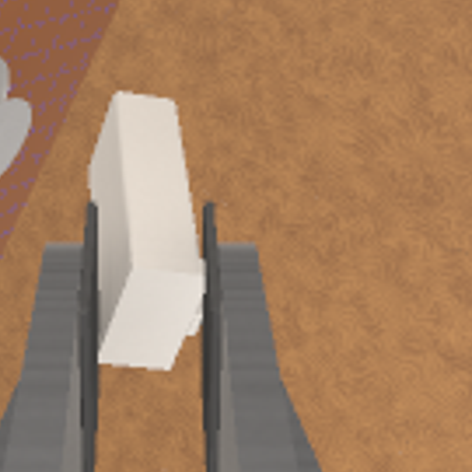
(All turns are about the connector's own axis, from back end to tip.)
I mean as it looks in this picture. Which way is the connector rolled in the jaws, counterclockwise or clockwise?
clockwise

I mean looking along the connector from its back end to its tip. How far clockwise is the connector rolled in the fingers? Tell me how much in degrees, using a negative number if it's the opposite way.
+15.7
